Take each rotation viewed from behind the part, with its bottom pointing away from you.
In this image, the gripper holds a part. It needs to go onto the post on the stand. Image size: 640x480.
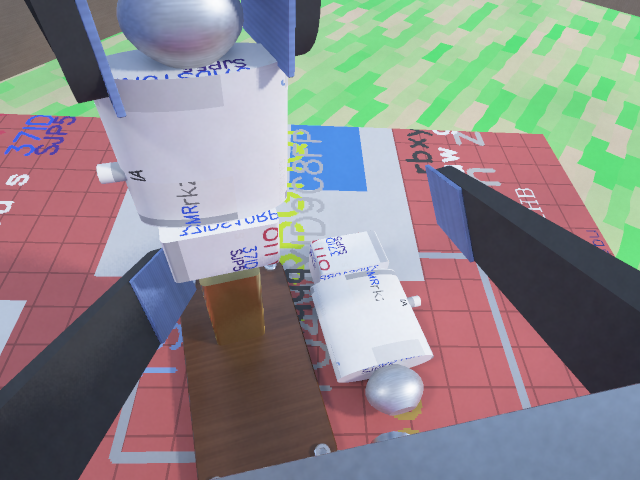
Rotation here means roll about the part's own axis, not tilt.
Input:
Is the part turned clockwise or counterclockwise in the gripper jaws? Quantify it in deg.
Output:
clockwise, 12°

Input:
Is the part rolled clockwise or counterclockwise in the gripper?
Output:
clockwise
